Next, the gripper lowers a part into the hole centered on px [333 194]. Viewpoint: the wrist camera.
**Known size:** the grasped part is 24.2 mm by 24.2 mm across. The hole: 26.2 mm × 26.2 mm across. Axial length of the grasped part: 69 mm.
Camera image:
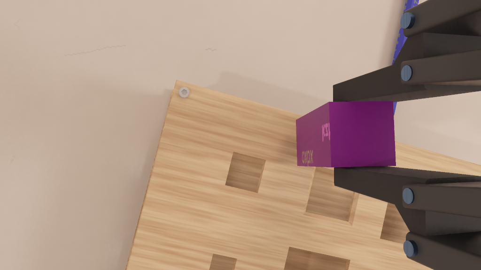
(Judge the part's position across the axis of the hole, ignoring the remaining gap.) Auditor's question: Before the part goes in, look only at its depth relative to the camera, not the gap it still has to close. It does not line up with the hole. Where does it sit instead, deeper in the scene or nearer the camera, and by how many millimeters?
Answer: Nearer the camera, 16 mm

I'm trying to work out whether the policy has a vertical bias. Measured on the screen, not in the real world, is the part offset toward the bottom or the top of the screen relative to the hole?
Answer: Top

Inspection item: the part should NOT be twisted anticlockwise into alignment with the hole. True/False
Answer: True

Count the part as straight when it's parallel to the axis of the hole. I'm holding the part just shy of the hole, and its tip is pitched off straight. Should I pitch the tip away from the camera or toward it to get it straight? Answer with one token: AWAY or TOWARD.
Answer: TOWARD

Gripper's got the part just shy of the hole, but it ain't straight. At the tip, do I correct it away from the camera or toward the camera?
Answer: Toward
